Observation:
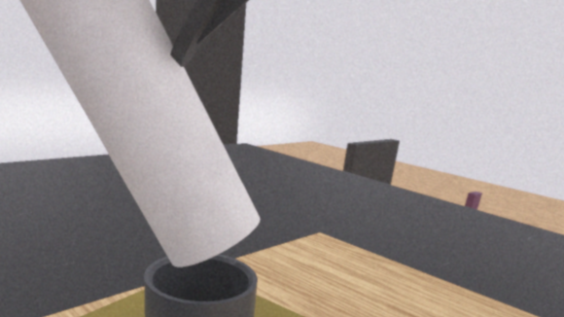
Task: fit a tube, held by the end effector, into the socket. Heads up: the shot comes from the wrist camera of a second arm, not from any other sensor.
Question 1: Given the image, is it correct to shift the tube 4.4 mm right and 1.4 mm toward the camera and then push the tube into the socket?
Not yet. That move goes the wrong way. Tilt the tube's top 30.1° right and 5.3° toward the camera, pivoting on its lower end. Move the tube 4.4 mm left and 1.4 mm toward the camera. Then push it straight in.
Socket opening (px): (200, 275)
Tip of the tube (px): (215, 239)
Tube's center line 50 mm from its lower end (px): (143, 107)
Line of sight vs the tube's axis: 75.0°
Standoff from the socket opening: 13.4 mm
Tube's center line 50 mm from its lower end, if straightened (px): (222, 87)
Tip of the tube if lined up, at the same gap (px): (202, 240)
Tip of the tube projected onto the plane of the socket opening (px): (213, 274)
